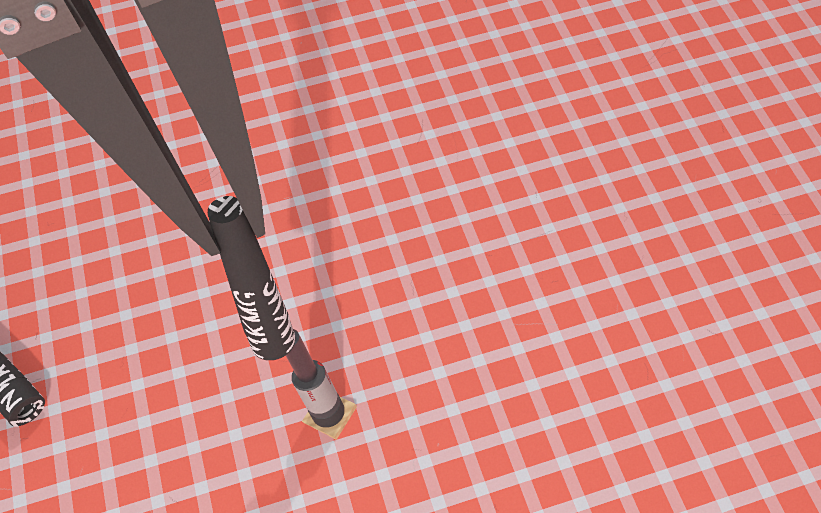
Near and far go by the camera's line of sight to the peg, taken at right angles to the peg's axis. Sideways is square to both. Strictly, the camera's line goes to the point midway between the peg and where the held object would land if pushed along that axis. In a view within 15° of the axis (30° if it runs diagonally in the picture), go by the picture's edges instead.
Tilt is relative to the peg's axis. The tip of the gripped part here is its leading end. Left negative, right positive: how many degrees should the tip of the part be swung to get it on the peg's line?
5.3°
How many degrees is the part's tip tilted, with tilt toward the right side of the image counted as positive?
-5.3°
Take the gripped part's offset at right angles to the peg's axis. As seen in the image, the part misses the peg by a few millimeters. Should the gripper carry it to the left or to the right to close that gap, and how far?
To the right, 5.5 mm
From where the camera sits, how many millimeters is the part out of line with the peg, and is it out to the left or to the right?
5.5 mm, to the left
